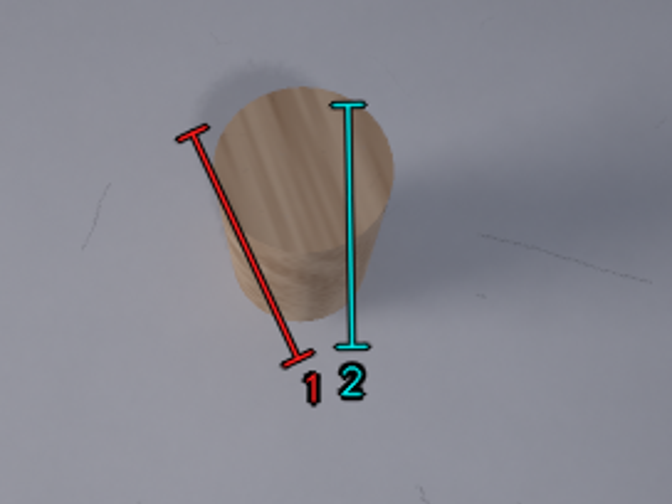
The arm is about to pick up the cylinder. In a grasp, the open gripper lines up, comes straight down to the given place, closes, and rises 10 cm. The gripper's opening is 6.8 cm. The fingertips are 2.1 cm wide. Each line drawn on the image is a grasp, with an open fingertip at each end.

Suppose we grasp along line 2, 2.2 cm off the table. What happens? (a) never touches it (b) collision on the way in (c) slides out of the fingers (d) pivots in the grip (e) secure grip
e
